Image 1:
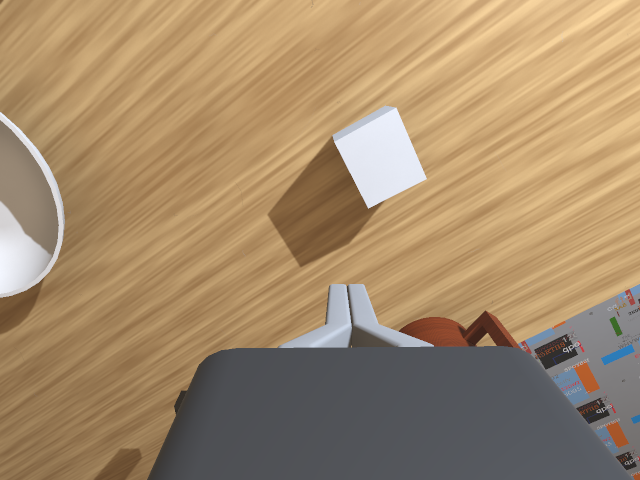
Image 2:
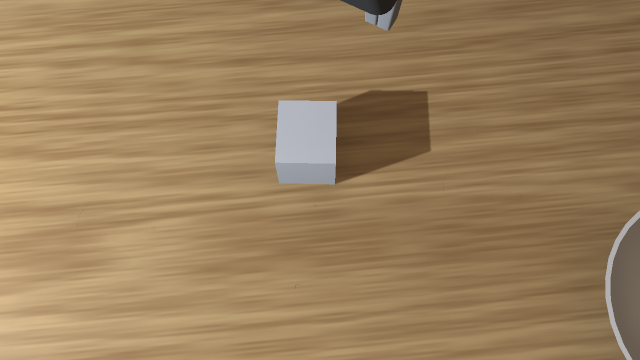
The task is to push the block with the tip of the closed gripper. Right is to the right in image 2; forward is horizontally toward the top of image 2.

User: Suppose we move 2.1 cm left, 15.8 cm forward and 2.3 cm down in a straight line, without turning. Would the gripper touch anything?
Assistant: No
